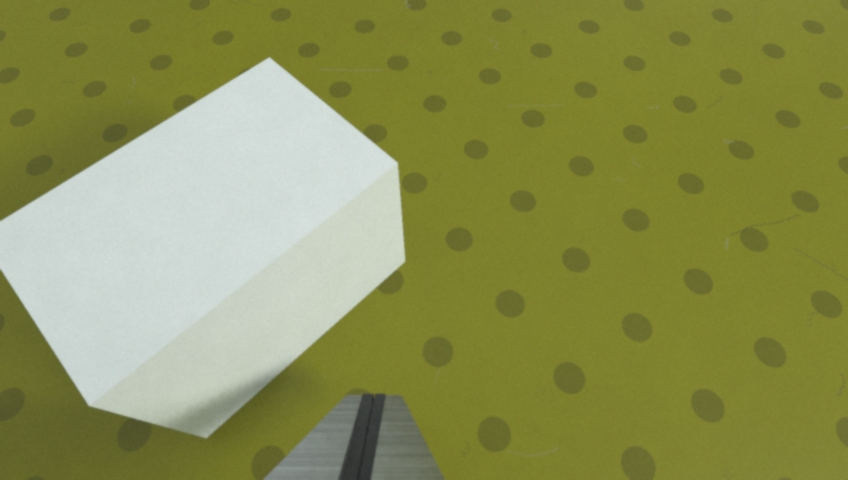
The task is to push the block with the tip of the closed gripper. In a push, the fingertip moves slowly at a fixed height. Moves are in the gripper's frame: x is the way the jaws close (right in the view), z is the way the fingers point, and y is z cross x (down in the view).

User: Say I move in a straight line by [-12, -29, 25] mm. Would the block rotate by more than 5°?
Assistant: Yes

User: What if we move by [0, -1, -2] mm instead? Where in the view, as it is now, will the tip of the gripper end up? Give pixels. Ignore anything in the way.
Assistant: [373, 405]

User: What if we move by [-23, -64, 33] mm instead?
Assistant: [286, 87]

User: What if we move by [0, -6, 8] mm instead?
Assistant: [377, 359]
